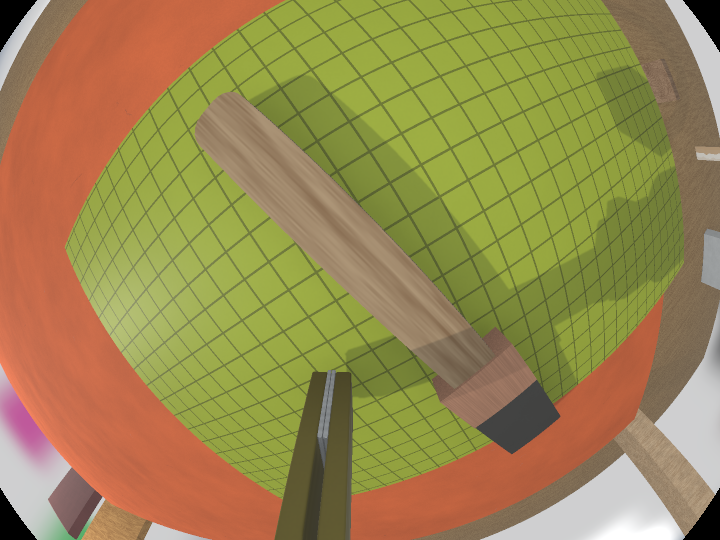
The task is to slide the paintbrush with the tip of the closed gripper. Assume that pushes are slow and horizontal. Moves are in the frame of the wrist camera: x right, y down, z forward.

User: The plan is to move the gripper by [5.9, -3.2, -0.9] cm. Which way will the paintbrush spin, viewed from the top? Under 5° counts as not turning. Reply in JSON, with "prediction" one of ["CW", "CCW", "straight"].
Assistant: {"prediction": "CW"}

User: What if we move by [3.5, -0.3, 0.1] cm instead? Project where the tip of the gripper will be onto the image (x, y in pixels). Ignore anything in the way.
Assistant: [431, 383]

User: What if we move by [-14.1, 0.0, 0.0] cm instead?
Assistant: [91, 349]

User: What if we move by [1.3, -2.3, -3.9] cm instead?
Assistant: [377, 380]

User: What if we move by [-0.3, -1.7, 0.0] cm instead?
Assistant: [324, 350]
